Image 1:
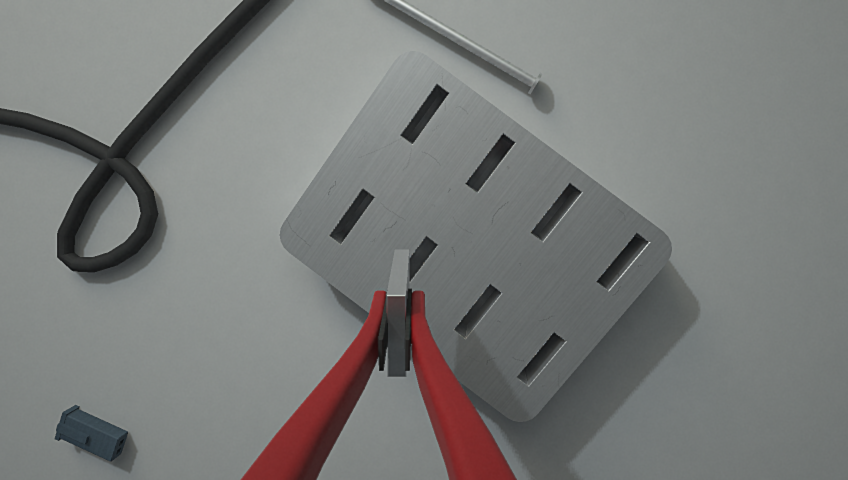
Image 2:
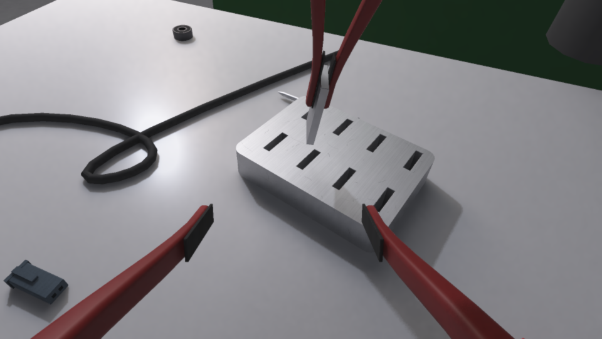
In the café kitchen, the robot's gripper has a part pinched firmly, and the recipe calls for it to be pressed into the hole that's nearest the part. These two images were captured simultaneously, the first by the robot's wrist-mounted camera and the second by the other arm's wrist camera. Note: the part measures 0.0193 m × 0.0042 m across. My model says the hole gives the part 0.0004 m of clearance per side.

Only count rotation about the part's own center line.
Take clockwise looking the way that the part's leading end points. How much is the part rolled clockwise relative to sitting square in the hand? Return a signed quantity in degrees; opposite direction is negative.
0
